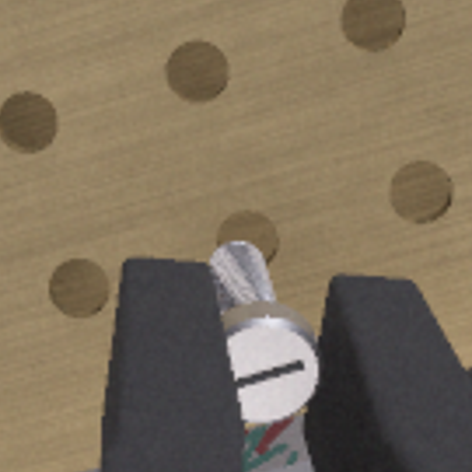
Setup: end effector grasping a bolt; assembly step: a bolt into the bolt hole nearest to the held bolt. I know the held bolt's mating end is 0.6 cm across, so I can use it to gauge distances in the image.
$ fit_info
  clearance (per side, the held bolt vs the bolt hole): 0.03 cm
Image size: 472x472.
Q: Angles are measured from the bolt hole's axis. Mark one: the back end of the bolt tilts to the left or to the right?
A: right
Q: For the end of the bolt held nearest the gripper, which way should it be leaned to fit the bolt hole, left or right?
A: left
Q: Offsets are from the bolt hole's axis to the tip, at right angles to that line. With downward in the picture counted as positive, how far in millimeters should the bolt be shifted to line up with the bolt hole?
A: -1.4 mm
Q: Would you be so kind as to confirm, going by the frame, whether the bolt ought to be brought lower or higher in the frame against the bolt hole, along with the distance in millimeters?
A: Higher, 1.4 mm
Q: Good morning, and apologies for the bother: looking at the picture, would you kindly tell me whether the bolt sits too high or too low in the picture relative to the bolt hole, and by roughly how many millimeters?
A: Too low, by 1.4 mm
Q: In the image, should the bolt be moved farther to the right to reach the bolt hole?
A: Yes
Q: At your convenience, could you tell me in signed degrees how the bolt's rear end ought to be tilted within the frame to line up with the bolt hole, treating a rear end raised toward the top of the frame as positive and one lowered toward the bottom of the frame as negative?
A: +14°
